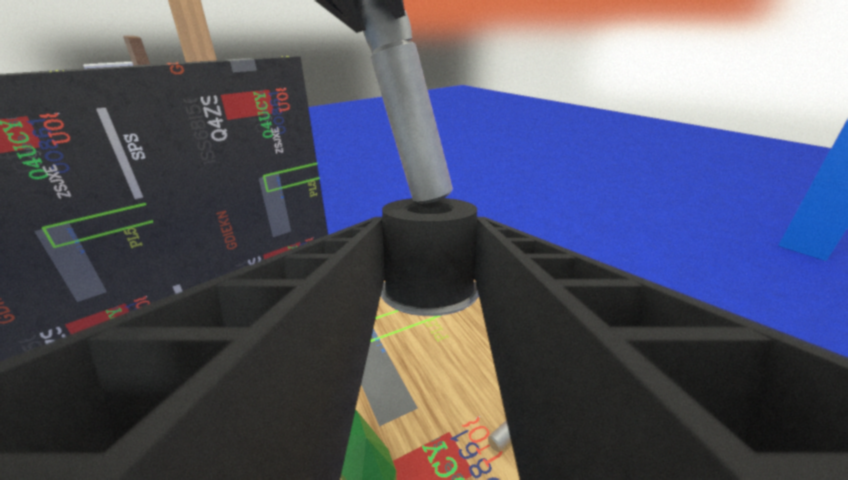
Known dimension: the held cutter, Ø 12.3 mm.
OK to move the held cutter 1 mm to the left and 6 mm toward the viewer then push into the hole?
Not yet. Swing the held cutter's rear end 15.3° to the right, pivoting on its leading end. Then make that move, and push it straight in.

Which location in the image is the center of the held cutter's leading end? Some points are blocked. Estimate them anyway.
[433, 197]

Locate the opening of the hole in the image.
[429, 207]

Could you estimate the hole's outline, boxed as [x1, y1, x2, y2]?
[407, 202, 452, 213]

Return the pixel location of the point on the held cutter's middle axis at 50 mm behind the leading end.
[382, 12]

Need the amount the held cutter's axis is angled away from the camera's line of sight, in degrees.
76.7°

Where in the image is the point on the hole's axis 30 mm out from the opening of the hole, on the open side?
[429, 94]

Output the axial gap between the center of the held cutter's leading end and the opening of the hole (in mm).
1 mm

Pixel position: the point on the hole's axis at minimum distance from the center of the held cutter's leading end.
[429, 202]

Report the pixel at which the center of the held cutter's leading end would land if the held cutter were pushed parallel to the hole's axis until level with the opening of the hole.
[433, 202]
